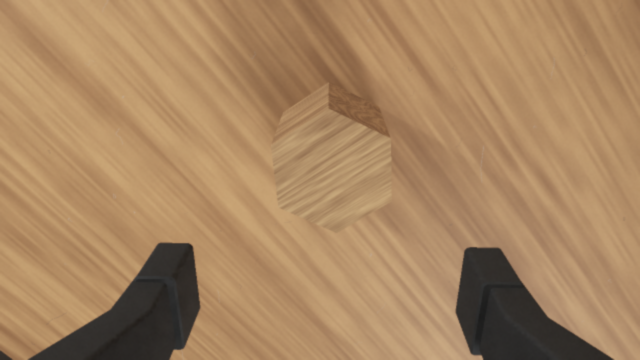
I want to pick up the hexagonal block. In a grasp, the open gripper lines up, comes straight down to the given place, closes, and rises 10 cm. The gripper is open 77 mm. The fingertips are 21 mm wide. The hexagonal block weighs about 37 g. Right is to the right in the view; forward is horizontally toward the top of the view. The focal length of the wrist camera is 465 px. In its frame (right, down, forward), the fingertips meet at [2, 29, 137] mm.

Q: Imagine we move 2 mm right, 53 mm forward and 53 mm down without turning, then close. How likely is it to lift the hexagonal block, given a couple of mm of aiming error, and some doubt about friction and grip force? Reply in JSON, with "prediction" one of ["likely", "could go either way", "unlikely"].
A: {"prediction": "unlikely"}

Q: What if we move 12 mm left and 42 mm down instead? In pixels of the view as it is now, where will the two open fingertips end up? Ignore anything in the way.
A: [195, 211] and [398, 214]

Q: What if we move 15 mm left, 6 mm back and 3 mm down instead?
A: [152, 285] and [403, 289]
